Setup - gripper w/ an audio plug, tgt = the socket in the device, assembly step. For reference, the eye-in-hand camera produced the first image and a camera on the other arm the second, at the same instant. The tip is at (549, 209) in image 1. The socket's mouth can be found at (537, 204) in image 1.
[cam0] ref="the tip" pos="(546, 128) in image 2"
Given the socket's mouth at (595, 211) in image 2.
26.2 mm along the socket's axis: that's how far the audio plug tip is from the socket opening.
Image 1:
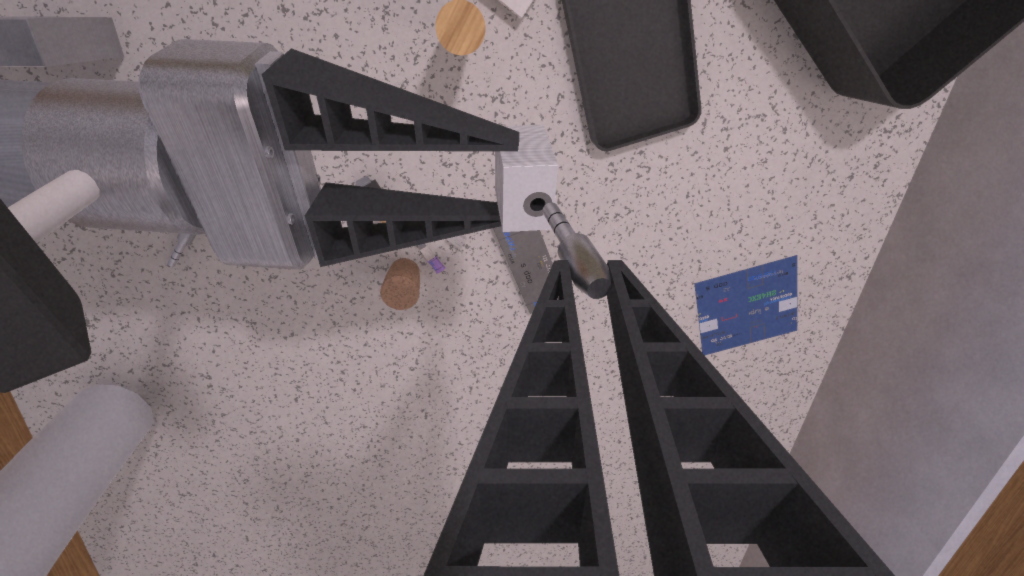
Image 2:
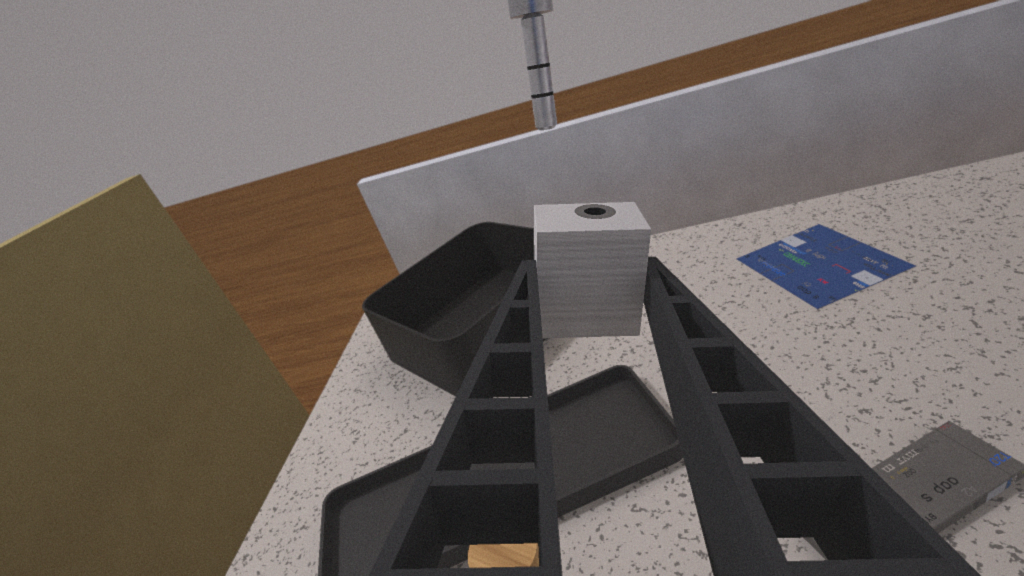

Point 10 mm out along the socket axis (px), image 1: (541, 217)
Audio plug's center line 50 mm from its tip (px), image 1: (595, 281)
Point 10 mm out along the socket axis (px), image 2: (596, 180)
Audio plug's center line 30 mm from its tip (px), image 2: (531, 14)
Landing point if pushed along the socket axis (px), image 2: (546, 213)
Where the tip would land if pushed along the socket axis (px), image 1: (538, 173)
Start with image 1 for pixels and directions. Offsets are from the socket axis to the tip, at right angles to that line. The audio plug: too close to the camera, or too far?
Too close
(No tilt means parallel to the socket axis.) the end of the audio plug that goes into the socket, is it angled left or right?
left
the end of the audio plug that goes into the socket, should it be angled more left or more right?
right
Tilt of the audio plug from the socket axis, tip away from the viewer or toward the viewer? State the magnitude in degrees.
Away, 5.5°
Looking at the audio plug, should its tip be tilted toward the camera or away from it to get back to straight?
toward
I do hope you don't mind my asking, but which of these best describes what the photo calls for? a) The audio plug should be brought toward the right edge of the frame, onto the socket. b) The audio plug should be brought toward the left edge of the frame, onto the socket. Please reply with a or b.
b
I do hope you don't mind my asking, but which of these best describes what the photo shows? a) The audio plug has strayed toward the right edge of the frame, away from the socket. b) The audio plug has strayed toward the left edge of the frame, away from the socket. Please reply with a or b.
a
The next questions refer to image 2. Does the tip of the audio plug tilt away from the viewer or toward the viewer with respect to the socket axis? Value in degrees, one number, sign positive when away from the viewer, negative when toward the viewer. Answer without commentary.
-4.8
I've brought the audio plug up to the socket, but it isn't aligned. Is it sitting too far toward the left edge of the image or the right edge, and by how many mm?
The left edge, 15 mm
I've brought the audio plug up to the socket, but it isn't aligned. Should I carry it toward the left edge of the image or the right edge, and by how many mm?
The right edge, 15 mm
